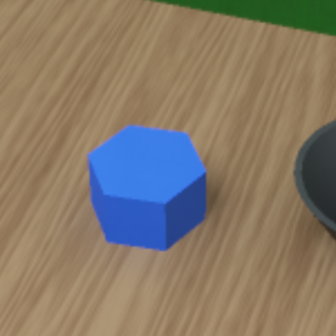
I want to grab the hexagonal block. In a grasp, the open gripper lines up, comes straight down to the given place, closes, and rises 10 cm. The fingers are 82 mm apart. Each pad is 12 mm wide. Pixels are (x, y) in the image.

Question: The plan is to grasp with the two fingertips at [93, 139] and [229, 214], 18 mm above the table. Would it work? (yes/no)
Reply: yes
